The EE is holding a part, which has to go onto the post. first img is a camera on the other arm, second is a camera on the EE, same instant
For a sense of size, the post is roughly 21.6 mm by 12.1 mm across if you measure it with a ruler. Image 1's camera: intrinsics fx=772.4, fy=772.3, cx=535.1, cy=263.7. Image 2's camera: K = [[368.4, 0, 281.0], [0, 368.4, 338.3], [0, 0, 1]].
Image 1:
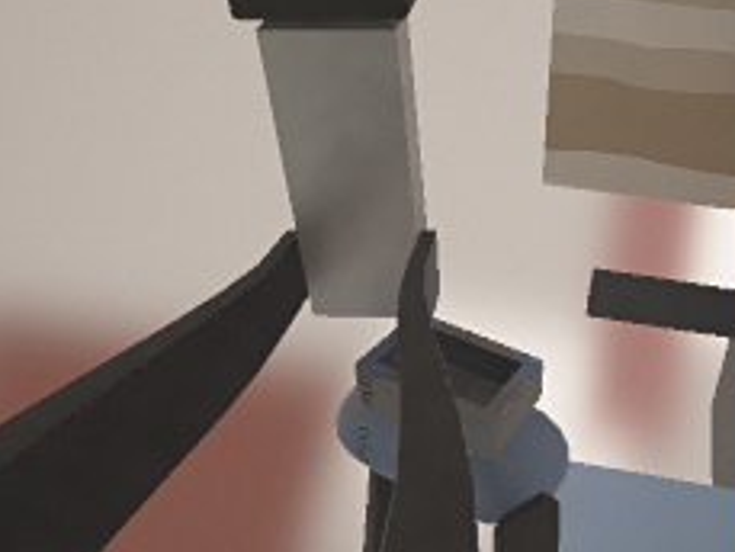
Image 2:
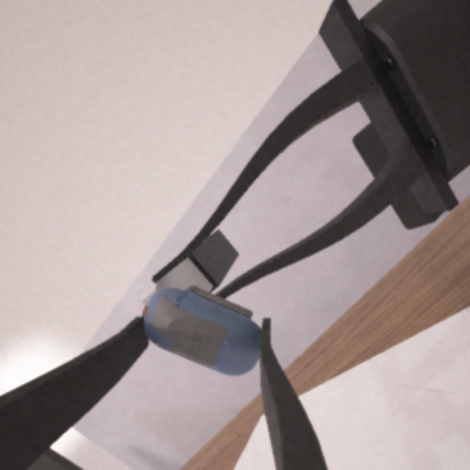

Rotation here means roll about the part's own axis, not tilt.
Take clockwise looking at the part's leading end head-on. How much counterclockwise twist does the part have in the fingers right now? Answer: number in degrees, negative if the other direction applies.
23.9

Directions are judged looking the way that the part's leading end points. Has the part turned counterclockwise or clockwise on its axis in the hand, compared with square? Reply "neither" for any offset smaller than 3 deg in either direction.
Clockwise

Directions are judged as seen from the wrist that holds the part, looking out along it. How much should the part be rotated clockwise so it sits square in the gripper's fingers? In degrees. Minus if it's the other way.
-23.9

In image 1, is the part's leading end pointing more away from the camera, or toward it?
Toward
